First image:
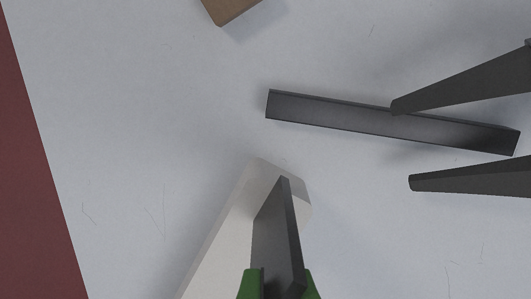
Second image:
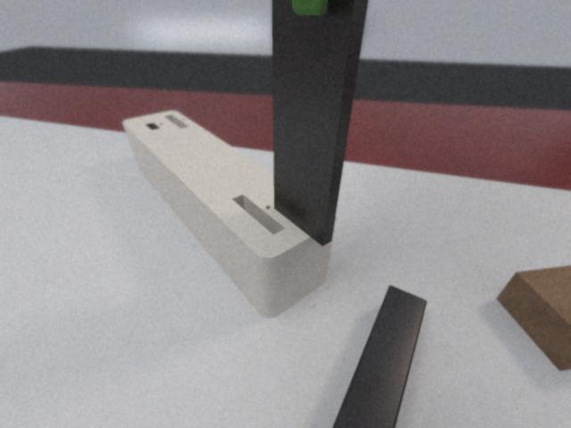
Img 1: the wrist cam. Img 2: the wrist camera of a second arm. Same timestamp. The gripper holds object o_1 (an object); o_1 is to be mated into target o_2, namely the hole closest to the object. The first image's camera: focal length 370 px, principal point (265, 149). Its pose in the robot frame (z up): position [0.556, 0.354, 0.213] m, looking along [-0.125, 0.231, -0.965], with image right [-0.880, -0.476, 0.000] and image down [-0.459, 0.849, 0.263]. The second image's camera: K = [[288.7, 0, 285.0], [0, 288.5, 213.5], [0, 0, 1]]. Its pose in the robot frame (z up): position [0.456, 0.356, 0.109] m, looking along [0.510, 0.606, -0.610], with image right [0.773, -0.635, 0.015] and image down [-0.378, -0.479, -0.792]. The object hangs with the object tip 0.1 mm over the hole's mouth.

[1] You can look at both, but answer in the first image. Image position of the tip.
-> (270, 199)
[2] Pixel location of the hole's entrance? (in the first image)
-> (270, 233)
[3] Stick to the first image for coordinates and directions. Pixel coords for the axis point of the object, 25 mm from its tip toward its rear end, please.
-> (271, 221)
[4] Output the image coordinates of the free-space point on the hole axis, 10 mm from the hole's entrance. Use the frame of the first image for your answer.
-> (271, 243)
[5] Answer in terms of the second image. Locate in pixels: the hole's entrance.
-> (256, 212)
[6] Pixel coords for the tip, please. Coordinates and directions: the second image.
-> (300, 224)
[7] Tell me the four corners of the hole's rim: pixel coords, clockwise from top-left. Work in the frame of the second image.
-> (231, 198), (243, 194), (285, 228), (273, 234)
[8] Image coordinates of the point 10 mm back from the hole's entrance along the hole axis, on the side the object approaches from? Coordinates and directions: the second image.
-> (255, 192)
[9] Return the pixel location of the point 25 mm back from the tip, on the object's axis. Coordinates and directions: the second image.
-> (304, 167)
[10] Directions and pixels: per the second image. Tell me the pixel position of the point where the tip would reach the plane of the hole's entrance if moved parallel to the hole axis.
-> (300, 224)
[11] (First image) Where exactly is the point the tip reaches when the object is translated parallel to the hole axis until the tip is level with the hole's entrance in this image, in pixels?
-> (270, 199)
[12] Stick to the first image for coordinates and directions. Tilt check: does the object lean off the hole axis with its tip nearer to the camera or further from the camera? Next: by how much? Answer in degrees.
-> 0 deg
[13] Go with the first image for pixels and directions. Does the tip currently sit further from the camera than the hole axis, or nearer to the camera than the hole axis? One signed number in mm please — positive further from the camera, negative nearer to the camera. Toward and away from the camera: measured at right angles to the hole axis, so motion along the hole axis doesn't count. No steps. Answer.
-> -19
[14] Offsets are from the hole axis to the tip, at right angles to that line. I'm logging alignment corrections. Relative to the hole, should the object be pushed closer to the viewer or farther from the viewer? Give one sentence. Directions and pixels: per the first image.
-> It should be pushed farther from the viewer.
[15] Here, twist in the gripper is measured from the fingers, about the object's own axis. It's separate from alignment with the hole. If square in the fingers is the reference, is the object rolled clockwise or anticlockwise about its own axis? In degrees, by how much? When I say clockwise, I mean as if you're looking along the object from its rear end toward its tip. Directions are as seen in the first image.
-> 29 deg clockwise
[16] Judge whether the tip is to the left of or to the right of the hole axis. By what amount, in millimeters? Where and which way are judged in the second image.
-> 18 mm right
